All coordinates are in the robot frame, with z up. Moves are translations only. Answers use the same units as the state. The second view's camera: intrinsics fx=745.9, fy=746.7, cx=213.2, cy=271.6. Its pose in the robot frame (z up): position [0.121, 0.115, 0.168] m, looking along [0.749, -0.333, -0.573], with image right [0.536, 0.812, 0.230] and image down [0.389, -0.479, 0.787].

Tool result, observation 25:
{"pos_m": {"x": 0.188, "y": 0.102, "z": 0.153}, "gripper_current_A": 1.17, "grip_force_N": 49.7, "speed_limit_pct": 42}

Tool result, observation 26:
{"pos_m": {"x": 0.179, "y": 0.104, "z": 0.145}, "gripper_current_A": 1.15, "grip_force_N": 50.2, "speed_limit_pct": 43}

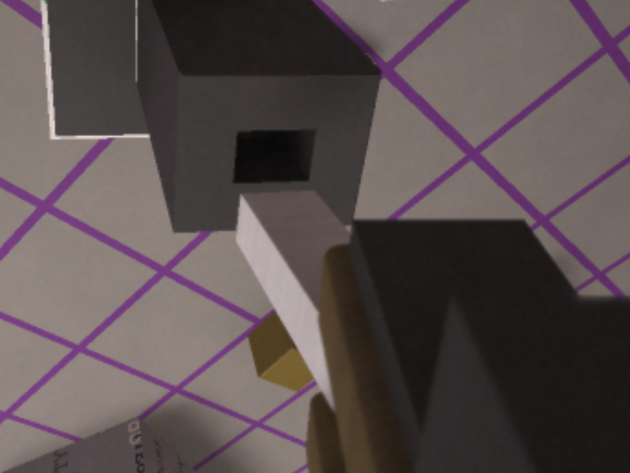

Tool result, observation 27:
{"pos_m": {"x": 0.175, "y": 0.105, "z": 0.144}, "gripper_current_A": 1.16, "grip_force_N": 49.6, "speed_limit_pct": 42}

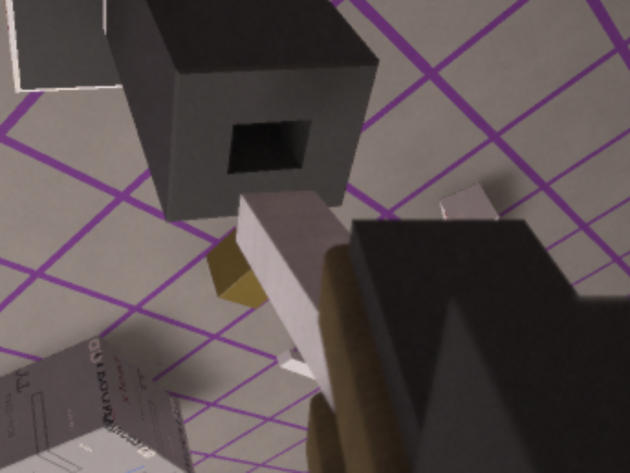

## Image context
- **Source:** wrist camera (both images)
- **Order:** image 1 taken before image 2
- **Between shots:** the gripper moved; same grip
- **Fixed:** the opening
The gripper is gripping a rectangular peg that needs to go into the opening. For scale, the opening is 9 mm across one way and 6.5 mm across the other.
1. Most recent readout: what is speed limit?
42%
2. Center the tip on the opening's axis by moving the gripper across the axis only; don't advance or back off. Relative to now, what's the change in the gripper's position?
{"x": 0.000, "y": 0.003, "z": 0.000}
